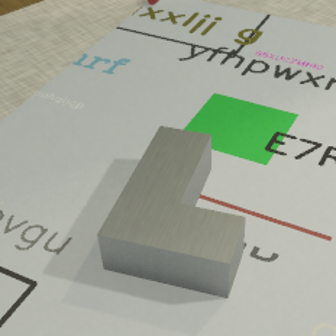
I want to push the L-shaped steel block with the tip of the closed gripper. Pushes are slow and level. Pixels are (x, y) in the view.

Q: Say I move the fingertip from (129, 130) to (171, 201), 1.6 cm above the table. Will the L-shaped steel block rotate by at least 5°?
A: Yes
